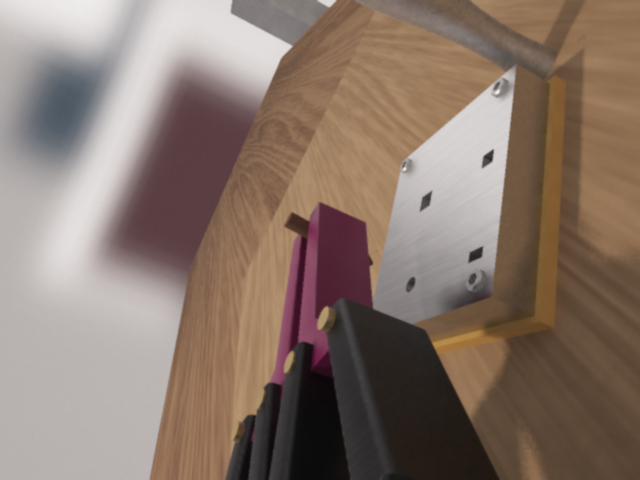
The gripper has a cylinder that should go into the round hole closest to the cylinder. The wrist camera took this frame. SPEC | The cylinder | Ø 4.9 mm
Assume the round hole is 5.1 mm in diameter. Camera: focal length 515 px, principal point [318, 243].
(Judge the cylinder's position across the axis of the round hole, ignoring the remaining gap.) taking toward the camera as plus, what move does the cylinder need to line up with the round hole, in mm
+2 mm
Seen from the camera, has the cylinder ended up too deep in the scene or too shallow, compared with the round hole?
Too deep
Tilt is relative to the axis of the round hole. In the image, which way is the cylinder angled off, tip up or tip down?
Tip down
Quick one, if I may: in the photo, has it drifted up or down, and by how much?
Up, 1 mm
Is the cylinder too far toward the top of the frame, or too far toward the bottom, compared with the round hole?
Too far toward the top
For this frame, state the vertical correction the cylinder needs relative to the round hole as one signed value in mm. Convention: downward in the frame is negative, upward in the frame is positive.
-1 mm
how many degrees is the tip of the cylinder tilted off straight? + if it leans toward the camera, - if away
+3°
